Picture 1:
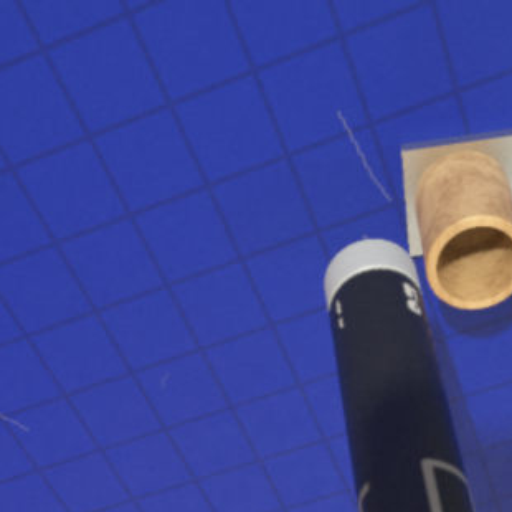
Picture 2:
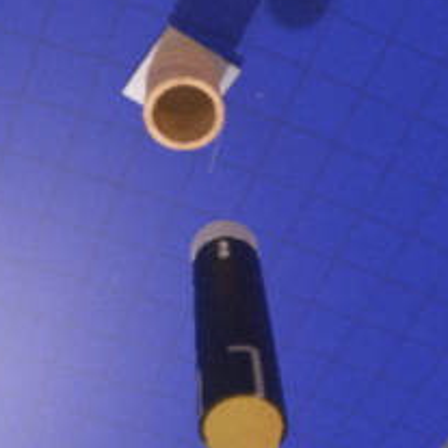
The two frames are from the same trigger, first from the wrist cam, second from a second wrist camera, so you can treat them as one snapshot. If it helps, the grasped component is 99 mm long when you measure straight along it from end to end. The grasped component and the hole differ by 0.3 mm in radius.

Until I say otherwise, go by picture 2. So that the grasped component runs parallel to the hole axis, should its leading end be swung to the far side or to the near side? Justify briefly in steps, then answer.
Leading end at [224, 248]
50 mm back along its center line: [236, 357]
If it were straight, that would be at [239, 368]
The difference has a component of 11.2 px to the near side
At about 3.87 px/mm, that's 11.2 / 3.87 = 2.9 mm
Its tail end leans asin(2.9 / 50) = 3° that way, so its leading end points to the far side
Answer: Near side

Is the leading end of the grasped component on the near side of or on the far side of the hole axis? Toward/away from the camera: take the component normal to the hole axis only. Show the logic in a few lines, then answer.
Picture 2: leading end at [224, 248], hole at [184, 114]
Picture 1: leading end at [369, 278], hole at [477, 264]
Let g be the gap along the axis, d the offset away from picture 2's camera, and s the offset to the right in picture 2
s ≈ 6.3 mm
In picture 2 it looks 34.5 mm out along the axis: 0.35 g + 0.93 d - 0.04 s = 34.5
In picture 1 it looks -3.1 mm out along the axis: 0.52 g - 0.74 d + 0.43 s = -3.1
Solving: g = 27.4 mm, d = 27.1 mm
Answer: Far side

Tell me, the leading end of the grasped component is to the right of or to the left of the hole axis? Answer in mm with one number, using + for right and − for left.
+6.3

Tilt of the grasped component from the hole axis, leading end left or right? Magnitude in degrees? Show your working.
Leading end at [224, 248]
50 mm back along its center line: [236, 357]
If it were straight, that would be at [239, 368]
The difference has a component of 2.6 px left
At about 4.88 px/mm, that's 2.6 / 4.88 = 0.5 mm
Its tail end leans asin(0.5 / 50) = 1° that way, so its leading end points right
Answer: Right, 1 degree

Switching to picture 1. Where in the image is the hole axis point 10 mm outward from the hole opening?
[484, 291]

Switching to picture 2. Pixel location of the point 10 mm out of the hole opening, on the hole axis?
[185, 128]

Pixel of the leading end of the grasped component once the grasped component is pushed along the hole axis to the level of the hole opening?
[217, 201]

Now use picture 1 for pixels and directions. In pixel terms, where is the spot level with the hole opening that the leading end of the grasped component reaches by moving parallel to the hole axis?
[361, 204]

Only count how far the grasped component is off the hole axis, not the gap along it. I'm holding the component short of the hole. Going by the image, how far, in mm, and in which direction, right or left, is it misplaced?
20.5 mm, left

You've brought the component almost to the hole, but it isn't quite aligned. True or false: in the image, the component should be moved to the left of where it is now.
False
